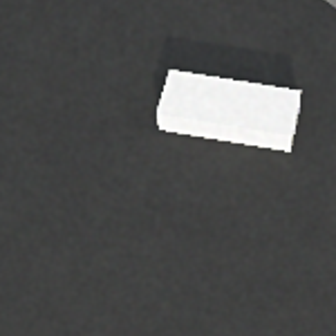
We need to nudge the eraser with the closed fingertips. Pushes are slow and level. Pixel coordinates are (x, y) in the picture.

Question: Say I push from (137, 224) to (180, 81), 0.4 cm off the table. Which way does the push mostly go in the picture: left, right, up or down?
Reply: up

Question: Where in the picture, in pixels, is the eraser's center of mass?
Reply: (229, 110)

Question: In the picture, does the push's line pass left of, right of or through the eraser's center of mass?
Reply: Left of it

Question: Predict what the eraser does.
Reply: It slides, and turns clockwise by about 45° (seen from above).
